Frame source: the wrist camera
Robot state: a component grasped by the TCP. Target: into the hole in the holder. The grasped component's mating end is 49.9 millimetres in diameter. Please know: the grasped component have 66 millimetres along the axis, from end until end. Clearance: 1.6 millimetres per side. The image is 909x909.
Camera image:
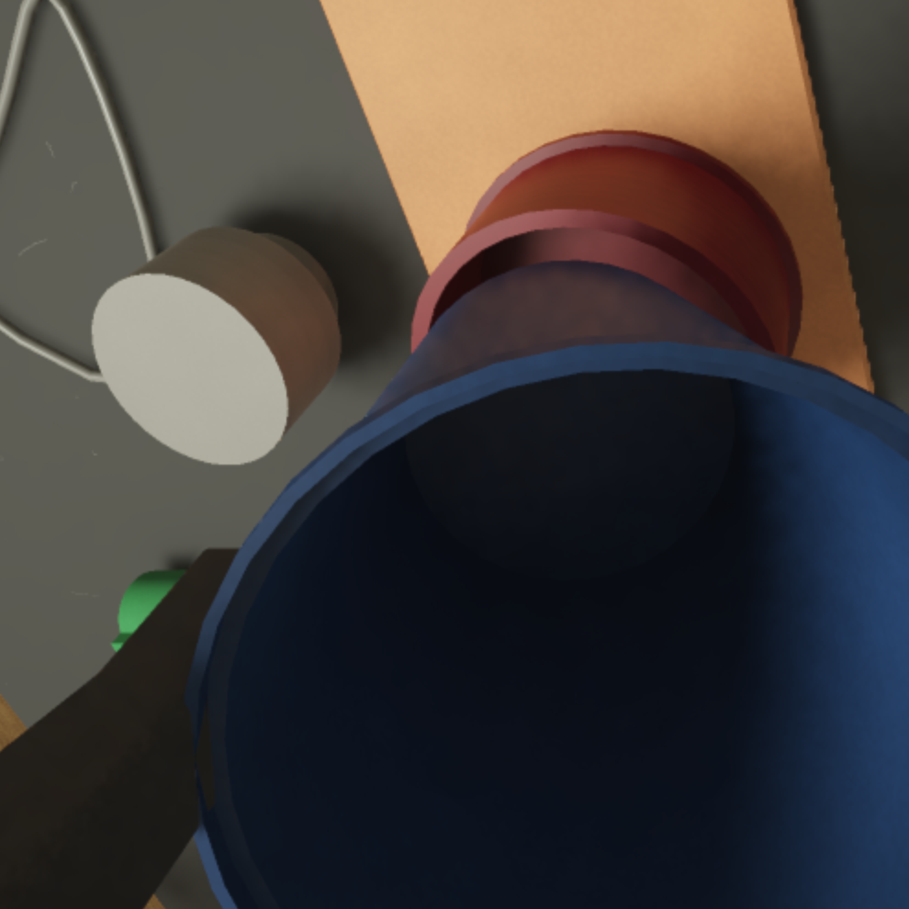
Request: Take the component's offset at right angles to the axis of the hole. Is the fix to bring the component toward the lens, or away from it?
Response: Toward the lens, 0.8 mm.

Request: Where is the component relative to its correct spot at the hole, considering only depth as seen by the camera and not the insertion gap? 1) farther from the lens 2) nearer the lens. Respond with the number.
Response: 1

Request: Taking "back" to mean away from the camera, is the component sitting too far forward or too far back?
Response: too far back

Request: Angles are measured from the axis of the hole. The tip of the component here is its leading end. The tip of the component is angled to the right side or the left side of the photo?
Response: It is angled to the left side.

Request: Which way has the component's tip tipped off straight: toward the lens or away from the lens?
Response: Away from the lens, by 21°.
